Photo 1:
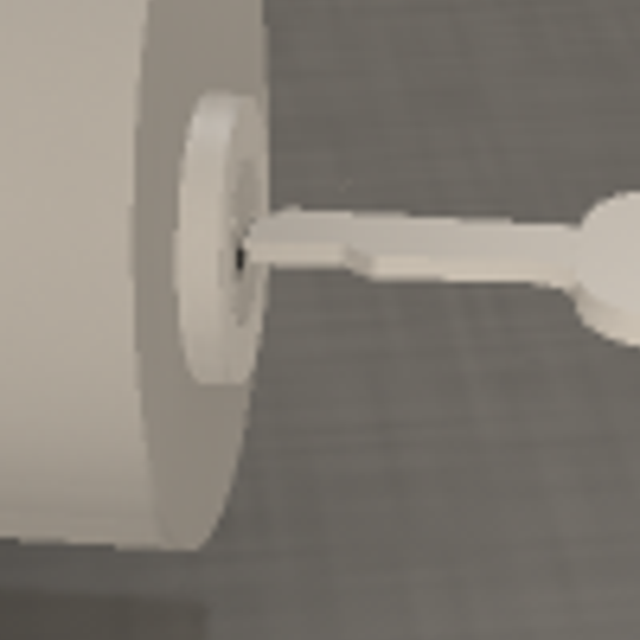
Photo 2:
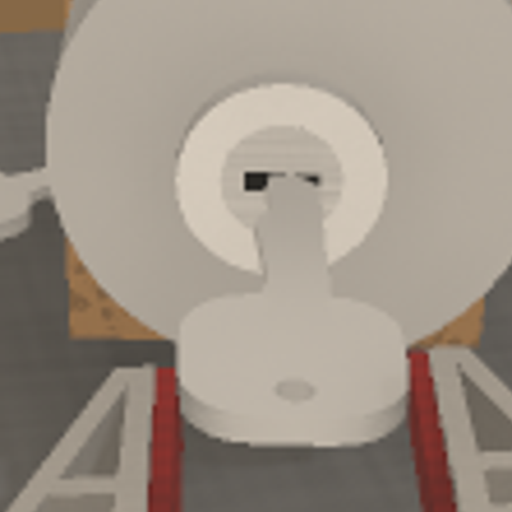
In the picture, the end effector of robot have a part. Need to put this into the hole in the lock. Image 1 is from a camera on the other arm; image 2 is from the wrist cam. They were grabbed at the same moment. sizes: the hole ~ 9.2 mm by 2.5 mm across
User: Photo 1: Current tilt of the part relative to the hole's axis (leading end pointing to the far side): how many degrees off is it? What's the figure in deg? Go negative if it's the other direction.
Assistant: 0

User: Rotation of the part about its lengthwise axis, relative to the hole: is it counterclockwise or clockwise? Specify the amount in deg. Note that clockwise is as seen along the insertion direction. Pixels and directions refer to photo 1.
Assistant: 0°

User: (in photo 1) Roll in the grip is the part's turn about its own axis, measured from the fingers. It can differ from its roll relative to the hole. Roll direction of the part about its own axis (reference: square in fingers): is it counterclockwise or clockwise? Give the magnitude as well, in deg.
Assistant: 6° clockwise

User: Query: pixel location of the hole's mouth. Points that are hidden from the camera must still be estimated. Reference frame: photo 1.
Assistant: [245, 241]

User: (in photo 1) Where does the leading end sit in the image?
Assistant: [247, 241]

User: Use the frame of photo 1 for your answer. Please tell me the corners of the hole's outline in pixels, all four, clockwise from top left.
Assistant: [253, 205], [254, 229], [237, 279], [236, 254]

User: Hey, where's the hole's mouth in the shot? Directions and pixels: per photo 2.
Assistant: [281, 182]

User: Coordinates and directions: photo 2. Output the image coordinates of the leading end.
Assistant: [281, 182]

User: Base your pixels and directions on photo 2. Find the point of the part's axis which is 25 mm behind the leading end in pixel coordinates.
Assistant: [287, 285]

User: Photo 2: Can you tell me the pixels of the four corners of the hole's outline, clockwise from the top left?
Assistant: [244, 171], [320, 174], [318, 192], [243, 190]

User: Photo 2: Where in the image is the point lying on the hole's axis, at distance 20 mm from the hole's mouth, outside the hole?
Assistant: [286, 262]

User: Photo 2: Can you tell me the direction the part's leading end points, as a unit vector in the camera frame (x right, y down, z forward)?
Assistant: [-0.01, -0.48, 0.88]

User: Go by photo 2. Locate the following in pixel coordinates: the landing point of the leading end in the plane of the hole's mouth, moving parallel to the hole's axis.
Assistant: [281, 181]

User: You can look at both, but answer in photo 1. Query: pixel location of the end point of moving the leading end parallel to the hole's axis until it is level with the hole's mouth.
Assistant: [245, 241]
